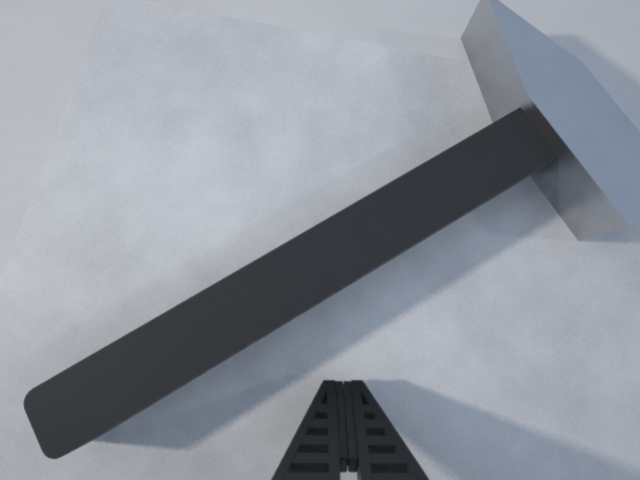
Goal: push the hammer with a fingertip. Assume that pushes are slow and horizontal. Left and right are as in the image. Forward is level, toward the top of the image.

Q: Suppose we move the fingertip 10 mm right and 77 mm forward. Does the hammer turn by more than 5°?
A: Yes.

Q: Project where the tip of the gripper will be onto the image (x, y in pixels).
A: (367, 168)
